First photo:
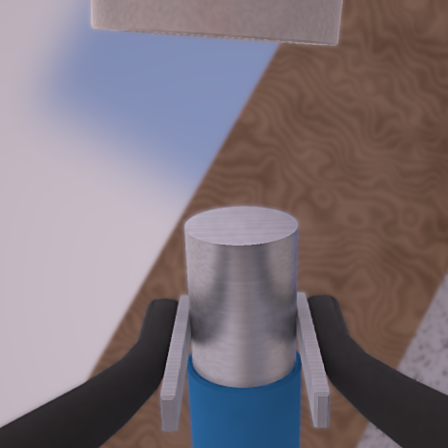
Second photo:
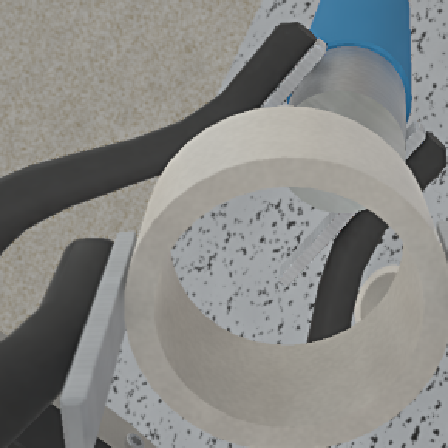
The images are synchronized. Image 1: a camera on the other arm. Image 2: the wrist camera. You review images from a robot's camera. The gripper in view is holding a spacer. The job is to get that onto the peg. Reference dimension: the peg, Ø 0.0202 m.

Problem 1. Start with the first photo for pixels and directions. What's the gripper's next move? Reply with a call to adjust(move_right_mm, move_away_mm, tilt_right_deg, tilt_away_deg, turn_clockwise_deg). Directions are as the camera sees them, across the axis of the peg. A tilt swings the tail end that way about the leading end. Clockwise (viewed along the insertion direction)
adjust(3.2, 4.0, -5, -5, 0)
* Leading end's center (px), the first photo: (216, 37)
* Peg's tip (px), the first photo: (241, 224)
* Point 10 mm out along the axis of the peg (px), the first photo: (240, 168)
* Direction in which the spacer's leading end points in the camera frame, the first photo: [-0.06, 0.93, 0.35]
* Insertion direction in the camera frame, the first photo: [0.02, 0.90, 0.43]
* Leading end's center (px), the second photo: (287, 242)
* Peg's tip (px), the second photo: (340, 153)
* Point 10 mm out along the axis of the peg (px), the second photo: (336, 176)
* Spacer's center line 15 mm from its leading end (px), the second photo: (288, 295)
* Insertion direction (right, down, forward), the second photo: [0.10, -0.37, 0.93]
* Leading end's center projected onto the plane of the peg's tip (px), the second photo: (308, 158)
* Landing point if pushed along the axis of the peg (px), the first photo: (222, 232)
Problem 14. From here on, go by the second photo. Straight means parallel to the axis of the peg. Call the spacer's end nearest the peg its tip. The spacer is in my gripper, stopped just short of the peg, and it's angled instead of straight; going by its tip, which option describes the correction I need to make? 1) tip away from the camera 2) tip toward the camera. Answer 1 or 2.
2
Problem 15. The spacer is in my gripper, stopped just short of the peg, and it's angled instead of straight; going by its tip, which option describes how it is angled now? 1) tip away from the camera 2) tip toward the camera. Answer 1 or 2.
1
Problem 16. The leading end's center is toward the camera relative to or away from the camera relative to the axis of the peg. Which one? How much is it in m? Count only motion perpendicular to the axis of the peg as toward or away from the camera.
Away, 0.002 m
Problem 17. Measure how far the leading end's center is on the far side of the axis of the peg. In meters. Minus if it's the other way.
0.002
